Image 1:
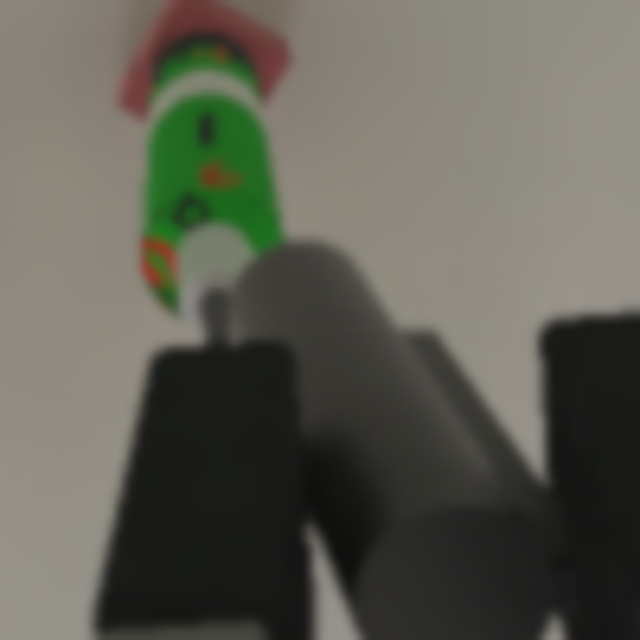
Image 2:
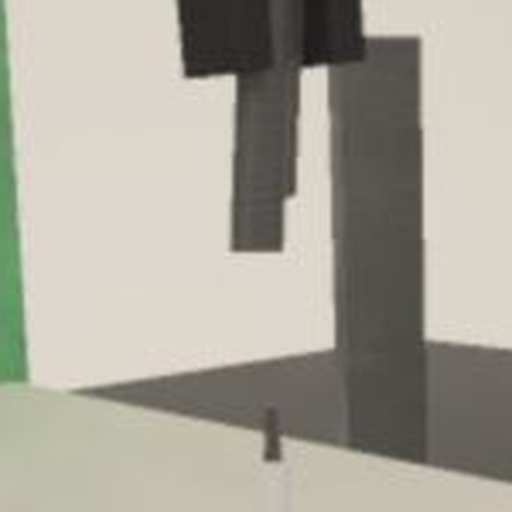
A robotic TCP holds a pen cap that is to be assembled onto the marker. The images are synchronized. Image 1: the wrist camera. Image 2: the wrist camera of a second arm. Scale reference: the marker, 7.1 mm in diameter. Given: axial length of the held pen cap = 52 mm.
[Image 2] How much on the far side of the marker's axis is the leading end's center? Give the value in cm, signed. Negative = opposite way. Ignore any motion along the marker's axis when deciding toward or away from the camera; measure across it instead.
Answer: 1.2
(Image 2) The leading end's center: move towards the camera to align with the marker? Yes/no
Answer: yes
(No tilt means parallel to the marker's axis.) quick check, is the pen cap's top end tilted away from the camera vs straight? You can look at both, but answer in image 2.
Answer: yes
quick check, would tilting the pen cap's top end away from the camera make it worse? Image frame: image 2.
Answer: yes
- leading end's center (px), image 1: [299, 307]
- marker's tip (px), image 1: [218, 343]
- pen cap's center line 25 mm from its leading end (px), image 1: [360, 422]
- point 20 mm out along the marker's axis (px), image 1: [223, 425]
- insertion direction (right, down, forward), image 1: [-0.03, -0.29, 0.96]
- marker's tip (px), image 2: [271, 405]
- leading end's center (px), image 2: [256, 252]
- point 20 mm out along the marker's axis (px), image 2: [267, 294]
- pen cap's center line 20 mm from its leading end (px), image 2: [260, 143]
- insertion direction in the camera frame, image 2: [0.05, 0.98, 0.17]
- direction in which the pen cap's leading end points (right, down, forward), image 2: [-0.03, 0.99, 0.12]
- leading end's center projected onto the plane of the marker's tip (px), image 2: [261, 393]
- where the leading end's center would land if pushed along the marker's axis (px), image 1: [283, 212]
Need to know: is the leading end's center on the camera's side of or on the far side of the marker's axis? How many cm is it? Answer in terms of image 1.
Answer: 1.1 cm to the camera's side
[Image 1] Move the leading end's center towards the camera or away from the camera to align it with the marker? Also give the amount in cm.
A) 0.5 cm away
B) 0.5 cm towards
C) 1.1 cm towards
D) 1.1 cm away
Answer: D
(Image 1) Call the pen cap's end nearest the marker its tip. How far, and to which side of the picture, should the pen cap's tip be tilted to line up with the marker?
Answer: 6° to the right
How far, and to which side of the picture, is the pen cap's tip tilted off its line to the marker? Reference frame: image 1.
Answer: 6° to the left
